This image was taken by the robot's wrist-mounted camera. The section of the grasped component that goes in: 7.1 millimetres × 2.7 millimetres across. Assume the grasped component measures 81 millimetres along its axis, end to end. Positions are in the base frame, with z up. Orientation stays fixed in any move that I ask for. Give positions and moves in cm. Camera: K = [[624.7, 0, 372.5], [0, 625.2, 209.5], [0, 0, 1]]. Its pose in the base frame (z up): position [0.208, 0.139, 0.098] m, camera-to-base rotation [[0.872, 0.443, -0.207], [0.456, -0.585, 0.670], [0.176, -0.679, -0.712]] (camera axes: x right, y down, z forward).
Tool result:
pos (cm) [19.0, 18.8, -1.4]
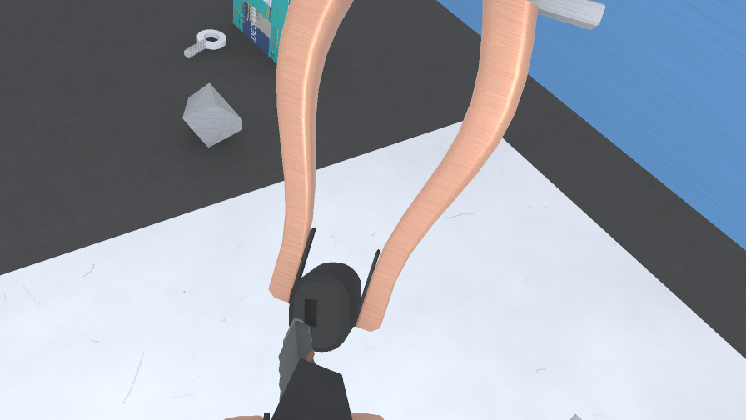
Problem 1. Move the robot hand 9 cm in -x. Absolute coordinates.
[10.0, 18.8, -1.4]
